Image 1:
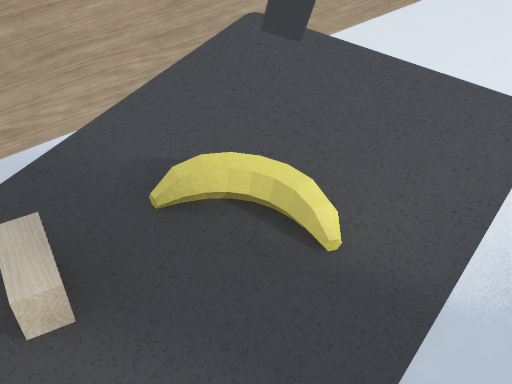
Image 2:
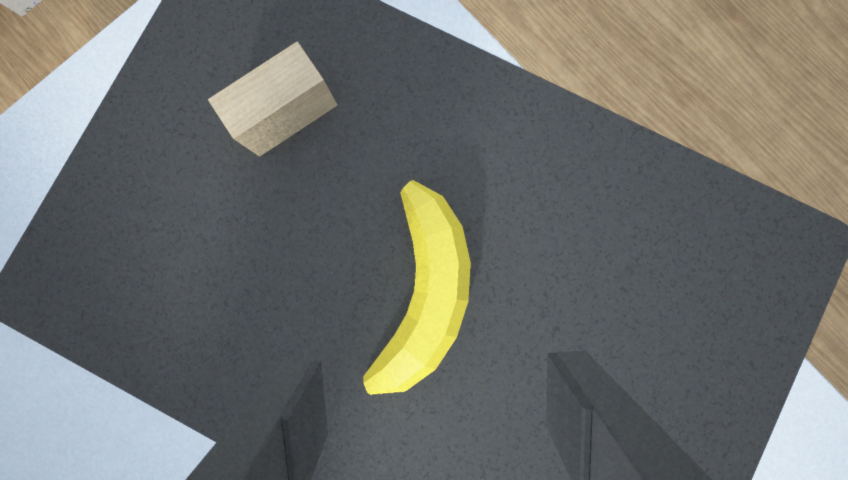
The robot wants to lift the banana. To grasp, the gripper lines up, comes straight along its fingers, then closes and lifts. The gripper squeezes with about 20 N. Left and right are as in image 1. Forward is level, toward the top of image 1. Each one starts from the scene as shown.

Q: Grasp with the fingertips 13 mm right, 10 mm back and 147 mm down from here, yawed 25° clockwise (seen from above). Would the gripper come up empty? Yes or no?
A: No

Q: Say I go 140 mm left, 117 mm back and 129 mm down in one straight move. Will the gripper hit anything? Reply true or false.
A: true
